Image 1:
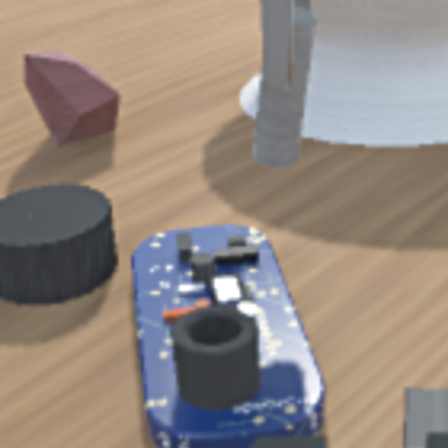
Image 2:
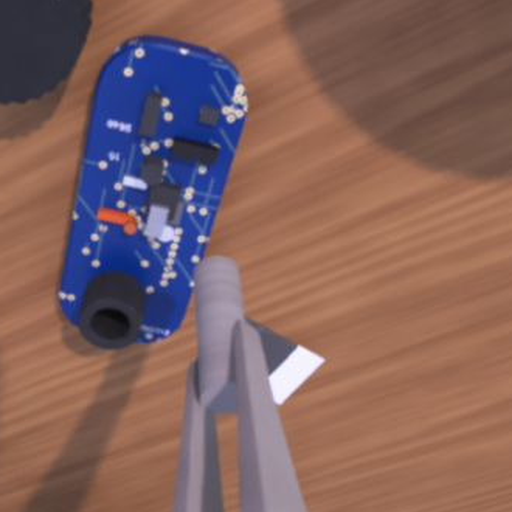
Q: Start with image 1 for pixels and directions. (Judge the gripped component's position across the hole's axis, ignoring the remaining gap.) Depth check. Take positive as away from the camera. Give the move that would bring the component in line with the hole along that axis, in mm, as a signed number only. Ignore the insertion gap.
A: -35.7
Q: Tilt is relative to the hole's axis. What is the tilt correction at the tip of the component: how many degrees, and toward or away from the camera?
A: 9° toward the camera
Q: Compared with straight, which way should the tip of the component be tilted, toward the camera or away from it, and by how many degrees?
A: Toward the camera, 9°
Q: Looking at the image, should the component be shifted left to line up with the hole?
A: Yes
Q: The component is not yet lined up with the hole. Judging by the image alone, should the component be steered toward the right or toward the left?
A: Toward the left
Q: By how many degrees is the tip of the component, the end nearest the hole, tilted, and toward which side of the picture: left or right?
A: 6° to the left
